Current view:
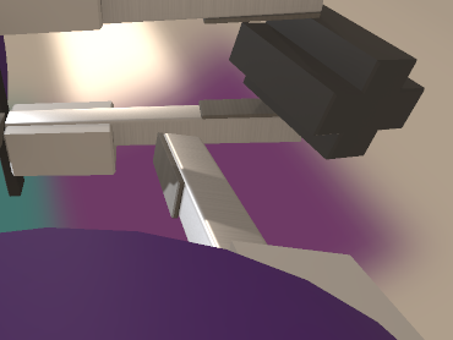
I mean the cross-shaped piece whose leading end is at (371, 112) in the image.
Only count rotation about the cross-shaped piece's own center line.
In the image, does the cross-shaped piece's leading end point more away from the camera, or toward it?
Toward
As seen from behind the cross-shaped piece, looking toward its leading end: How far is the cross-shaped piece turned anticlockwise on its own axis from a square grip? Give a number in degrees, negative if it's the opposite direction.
15
